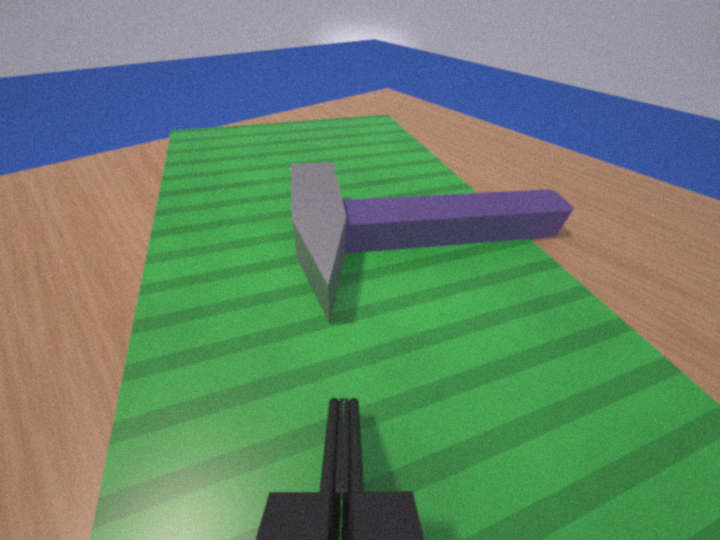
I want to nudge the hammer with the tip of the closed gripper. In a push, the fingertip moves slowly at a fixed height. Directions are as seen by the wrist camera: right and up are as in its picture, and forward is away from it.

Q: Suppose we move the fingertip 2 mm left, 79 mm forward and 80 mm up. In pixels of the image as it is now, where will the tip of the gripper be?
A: (347, 236)

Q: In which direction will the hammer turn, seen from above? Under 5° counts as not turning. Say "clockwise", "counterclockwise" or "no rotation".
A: no rotation
